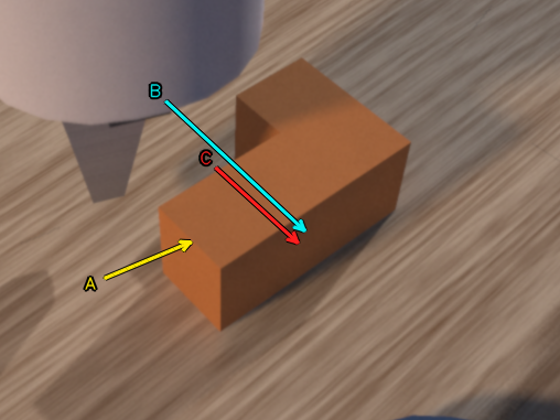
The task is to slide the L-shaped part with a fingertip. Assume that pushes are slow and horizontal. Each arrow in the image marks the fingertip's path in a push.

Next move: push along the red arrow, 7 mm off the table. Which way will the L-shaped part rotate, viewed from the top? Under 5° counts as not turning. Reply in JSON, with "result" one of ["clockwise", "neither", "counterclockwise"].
{"result": "counterclockwise"}
